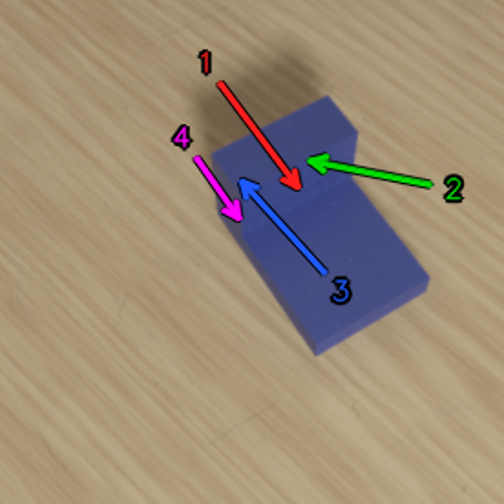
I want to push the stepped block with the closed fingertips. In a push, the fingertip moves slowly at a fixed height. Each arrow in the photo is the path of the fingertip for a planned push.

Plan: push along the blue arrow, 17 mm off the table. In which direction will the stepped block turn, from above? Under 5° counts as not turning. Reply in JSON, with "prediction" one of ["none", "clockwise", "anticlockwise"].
{"prediction": "clockwise"}
